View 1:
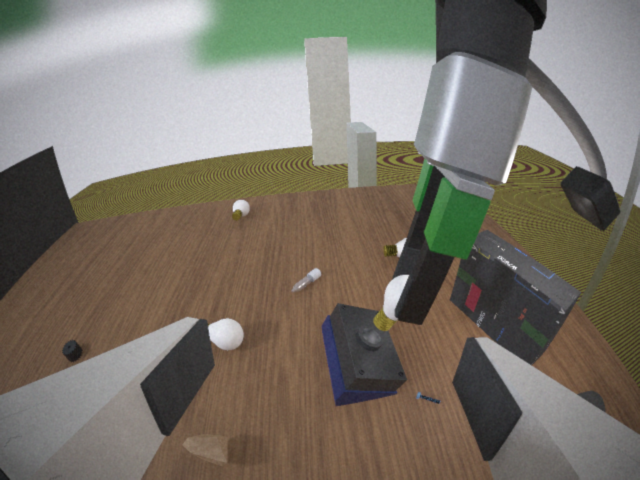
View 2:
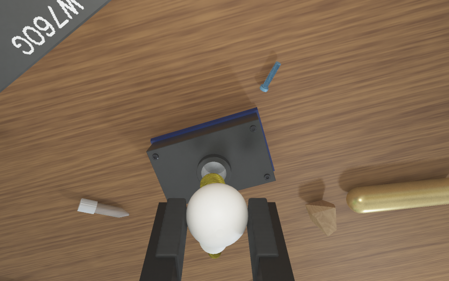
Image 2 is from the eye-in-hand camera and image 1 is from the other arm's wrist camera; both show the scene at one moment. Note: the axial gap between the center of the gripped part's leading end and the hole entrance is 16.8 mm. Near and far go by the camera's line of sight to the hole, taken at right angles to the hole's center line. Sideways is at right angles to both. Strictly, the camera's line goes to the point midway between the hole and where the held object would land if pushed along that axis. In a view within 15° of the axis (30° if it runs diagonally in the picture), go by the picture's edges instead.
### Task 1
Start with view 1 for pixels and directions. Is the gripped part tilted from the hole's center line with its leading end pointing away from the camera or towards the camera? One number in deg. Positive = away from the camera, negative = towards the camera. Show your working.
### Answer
If it were straight, the gripped part would be seen about 55° from end-on
It's seen about 49° from end-on
Its back end leans 55 - 49 = 6° towards the camera, so its leading end points away from the camera
Final answer: +6

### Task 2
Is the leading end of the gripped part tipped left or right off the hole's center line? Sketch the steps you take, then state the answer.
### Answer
Leading end at (381, 323)
20 mm back along its center line: (394, 309)
If it were straight, that would be at (393, 307)
The difference has a component of 2.2 px right
At about 1.21 px/mm, that's 2.2 / 1.21 = 1.8 mm
Its back end leans asin(1.8 / 20) = 5° that way, so its leading end points left
Final answer: Left
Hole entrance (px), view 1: (371, 336)
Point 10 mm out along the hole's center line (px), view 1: (377, 328)
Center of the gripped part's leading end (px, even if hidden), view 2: (212, 183)
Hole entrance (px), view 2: (213, 173)
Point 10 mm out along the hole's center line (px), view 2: (212, 179)
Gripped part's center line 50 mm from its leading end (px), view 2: (219, 228)
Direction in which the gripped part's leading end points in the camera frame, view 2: [-0.10, -0.28, 0.95]
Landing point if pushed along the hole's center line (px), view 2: (213, 172)
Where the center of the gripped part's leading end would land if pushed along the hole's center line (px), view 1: (371, 336)

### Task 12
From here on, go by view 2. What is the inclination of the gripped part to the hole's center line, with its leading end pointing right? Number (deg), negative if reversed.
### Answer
-7

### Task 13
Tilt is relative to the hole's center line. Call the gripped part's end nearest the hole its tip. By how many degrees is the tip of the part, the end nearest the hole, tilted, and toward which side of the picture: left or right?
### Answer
7° to the left
